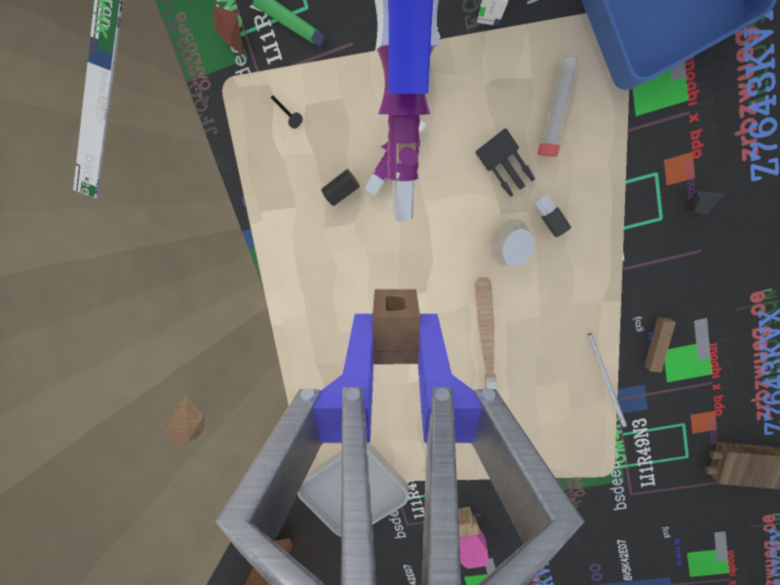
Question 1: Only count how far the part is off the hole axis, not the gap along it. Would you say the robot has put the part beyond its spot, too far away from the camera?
Yes
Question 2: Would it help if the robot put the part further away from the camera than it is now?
No
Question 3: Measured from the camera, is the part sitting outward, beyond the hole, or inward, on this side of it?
Outward
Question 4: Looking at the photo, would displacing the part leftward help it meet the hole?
Yes
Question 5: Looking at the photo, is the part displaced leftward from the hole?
No
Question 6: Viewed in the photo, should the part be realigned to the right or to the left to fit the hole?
Left
